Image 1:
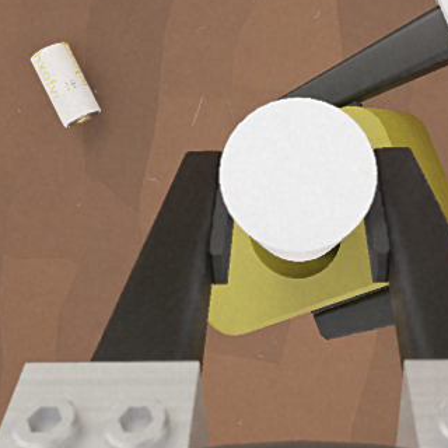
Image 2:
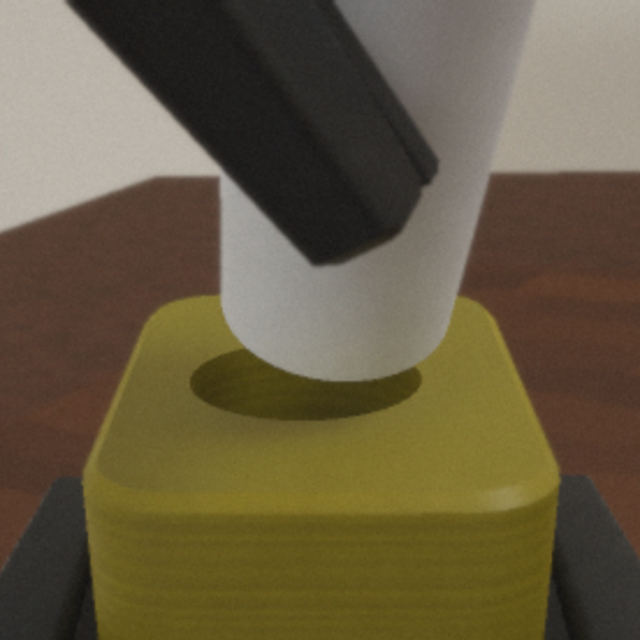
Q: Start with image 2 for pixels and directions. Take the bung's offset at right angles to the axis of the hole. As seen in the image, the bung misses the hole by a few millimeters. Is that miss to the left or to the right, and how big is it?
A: To the right, 2.4 mm
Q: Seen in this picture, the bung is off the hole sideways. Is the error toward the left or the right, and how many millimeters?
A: Toward the right, 2.4 mm
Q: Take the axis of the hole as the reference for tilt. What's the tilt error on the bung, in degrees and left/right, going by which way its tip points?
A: 5° left
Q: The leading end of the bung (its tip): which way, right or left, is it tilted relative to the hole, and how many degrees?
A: Left, 5°
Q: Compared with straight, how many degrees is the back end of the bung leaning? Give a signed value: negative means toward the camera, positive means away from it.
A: -23°
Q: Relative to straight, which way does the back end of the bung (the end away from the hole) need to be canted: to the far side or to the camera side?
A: Far side
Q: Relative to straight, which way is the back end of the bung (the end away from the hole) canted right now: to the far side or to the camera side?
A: Camera side
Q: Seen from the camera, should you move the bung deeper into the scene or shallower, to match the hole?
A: Deeper
